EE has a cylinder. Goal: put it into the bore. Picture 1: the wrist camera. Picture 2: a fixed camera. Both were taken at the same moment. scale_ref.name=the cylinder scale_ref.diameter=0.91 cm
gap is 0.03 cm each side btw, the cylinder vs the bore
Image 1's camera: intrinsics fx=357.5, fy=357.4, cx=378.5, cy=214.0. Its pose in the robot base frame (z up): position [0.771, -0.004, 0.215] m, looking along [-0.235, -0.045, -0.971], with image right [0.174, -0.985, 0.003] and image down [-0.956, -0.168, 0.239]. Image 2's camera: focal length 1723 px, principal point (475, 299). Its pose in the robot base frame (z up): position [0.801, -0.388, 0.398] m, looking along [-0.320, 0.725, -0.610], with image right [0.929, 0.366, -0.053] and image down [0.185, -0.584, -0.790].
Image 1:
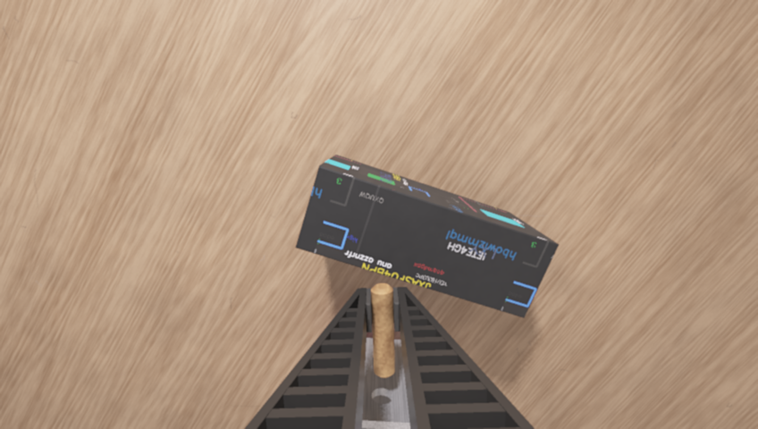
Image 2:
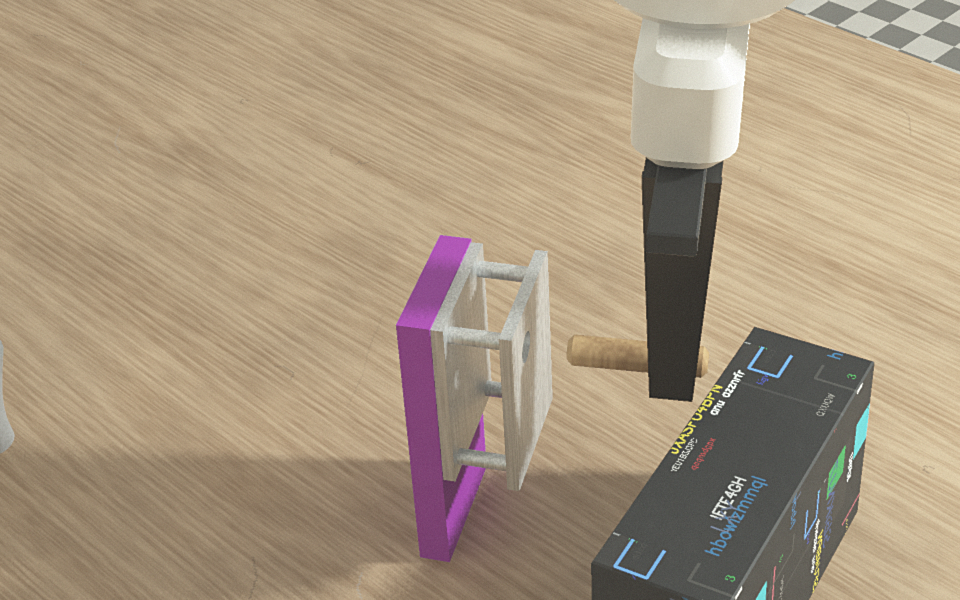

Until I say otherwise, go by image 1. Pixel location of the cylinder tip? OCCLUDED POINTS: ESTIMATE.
(384, 373)
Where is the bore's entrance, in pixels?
(382, 395)
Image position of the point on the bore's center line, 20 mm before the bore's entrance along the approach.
(385, 356)
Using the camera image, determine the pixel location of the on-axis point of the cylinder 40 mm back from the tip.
(381, 287)
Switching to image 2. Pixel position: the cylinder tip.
(567, 349)
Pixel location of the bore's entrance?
(526, 347)
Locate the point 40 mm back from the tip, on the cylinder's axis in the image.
(706, 362)
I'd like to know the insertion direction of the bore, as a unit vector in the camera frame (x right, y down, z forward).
[-0.96, -0.12, 0.24]
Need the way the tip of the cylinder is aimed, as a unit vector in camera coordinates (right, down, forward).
[-0.99, -0.09, 0.15]
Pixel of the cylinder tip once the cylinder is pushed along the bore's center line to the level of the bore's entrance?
(525, 343)
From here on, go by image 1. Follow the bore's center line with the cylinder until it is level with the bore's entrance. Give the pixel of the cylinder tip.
(382, 397)
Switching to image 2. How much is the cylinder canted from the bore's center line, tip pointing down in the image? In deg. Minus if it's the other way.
2
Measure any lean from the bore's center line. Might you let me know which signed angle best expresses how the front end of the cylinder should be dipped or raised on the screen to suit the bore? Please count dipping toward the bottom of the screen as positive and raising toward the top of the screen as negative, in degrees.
-2°
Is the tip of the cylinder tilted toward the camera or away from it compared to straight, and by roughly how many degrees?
Toward the camera, 5°
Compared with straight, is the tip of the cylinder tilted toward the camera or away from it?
The tip is tilted 5° toward the camera.
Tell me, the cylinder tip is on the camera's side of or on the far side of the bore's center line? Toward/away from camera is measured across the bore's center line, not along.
Camera's side
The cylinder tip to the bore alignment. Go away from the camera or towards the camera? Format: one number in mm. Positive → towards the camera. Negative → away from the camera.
-0.8
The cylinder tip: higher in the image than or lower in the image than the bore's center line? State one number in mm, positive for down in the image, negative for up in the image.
-0.9
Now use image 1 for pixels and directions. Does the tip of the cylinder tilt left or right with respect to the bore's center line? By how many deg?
Right, 6°
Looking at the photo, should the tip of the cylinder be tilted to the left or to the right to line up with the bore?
To the left.
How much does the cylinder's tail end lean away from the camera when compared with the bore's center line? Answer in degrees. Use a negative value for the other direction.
2
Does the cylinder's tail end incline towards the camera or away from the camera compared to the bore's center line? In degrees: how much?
Away, 2°
